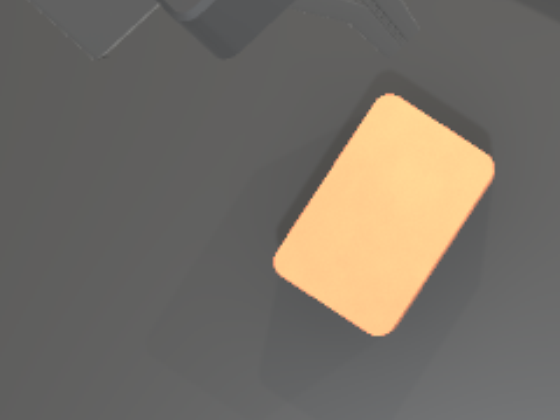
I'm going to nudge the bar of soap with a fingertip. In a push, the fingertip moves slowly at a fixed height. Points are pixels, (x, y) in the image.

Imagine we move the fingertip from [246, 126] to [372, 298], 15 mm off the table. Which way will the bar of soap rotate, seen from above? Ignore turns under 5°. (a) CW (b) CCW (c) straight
b
